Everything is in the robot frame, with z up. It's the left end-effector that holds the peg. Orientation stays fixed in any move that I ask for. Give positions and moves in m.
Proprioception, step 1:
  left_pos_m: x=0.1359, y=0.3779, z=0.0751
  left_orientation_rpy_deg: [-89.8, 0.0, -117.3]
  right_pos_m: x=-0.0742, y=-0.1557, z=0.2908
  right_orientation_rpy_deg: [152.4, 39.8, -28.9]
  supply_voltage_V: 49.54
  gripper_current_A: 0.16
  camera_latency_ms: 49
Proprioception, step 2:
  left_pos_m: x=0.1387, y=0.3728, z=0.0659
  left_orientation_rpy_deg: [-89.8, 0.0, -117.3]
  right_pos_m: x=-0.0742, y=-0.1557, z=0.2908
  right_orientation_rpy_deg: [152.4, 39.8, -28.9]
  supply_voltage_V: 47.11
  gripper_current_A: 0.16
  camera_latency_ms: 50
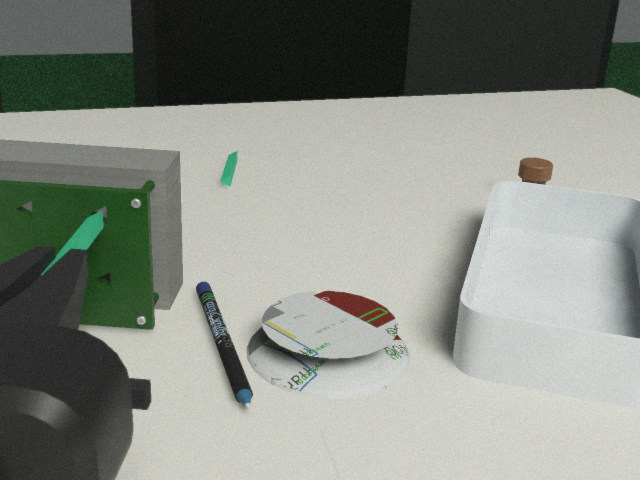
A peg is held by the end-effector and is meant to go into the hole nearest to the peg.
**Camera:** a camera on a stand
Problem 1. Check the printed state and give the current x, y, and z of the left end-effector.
x=0.1387, y=0.3728, z=0.0659

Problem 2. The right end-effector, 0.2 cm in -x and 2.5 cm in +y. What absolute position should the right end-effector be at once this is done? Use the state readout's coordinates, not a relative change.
x=-0.0762, y=-0.1307, z=0.2908

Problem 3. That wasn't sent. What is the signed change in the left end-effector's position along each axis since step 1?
x=0.0028, y=-0.0051, z=-0.0092
